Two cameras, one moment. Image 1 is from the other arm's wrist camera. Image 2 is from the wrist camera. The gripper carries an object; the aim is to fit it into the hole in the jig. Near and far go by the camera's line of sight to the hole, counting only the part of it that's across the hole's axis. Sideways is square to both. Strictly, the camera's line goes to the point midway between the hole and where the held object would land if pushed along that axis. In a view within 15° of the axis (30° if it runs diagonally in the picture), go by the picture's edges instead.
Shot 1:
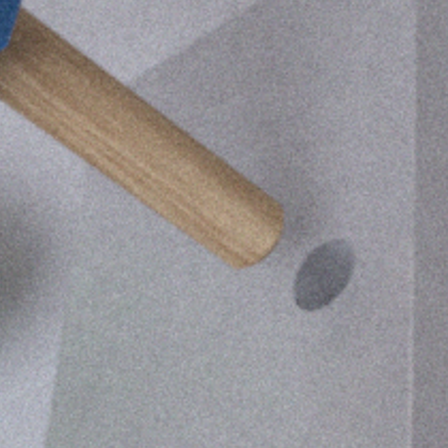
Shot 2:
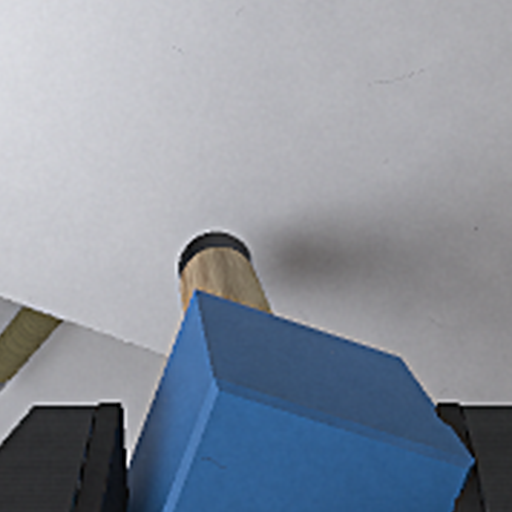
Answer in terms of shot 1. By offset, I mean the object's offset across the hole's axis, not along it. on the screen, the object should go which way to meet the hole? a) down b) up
b
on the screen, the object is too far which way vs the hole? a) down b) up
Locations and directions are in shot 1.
a
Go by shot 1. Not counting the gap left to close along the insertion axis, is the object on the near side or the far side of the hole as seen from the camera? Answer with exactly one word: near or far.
far
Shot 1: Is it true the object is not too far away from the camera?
No
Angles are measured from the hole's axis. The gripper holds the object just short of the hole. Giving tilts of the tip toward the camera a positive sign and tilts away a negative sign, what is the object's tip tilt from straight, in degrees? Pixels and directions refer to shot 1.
+6°
